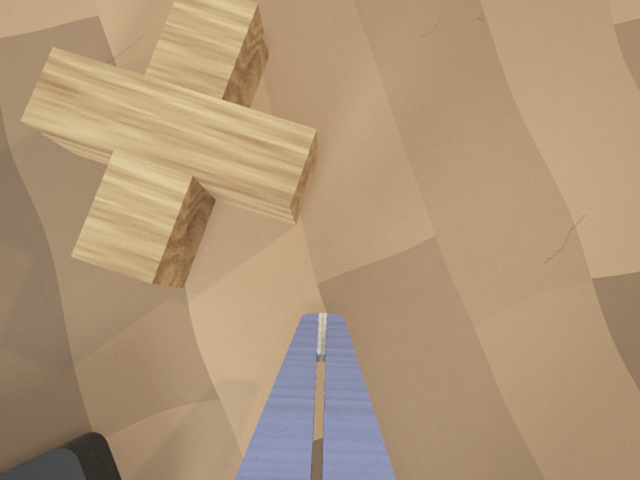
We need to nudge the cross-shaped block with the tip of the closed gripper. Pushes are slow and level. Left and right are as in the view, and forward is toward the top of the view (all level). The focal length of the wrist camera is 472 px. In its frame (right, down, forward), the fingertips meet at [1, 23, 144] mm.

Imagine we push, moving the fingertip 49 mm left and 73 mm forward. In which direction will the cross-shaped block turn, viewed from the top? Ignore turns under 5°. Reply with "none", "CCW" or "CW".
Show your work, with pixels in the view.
The push goes from [322, 317] to [173, 92].
In the view, it goes mostly up.
The center of mass is at [183, 142]. Projected to the push's height, it's at [176, 134].
The push's line passes right of the center of mass.
Pushing up, right of the center of mass, turns it counterclockwise.
Answer: CCW
